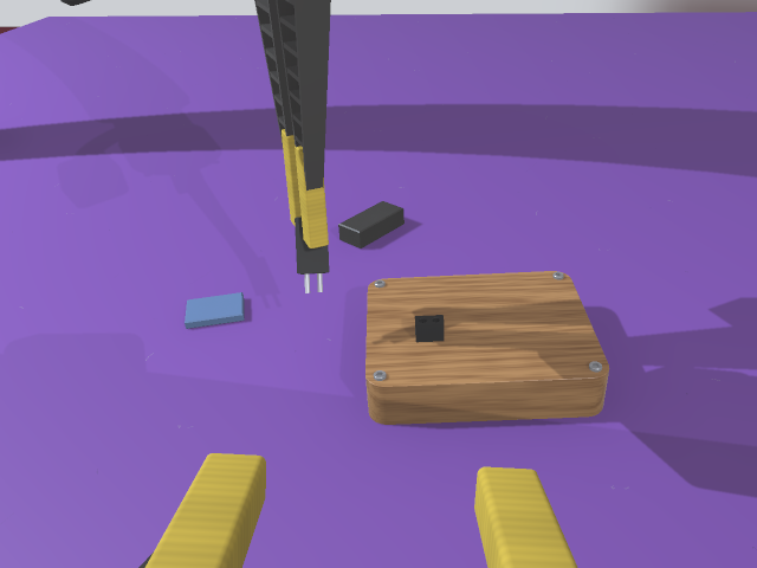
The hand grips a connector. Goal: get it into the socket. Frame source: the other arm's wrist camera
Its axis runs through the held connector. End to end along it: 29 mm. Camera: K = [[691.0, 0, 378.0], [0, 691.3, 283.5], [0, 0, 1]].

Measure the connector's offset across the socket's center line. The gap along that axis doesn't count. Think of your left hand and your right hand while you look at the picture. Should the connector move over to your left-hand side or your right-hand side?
It should move over to the right-hand side.

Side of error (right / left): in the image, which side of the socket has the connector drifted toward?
Left

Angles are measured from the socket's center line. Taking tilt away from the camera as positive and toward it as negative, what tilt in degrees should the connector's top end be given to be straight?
-29°

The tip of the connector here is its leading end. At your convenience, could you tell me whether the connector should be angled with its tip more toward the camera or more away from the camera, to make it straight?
Away

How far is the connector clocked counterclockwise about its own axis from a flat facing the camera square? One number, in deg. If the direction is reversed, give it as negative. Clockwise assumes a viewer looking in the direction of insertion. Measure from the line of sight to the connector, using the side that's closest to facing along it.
16

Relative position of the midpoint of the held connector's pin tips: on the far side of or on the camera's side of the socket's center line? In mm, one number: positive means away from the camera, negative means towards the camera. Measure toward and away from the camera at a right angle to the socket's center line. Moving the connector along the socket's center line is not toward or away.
3.8

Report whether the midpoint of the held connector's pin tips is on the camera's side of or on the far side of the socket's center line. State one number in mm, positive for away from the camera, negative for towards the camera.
3.8

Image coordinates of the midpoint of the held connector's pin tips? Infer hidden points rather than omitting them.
[314, 292]

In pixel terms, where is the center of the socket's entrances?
[429, 319]

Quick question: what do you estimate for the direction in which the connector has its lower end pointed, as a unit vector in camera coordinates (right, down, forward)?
[0.04, 1.00, 0.07]

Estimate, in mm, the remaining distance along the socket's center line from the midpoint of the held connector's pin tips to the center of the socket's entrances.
14.2 mm

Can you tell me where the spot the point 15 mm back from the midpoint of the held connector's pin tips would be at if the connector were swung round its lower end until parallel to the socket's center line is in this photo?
[309, 259]

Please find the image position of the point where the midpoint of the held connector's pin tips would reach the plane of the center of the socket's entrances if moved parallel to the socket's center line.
[317, 322]
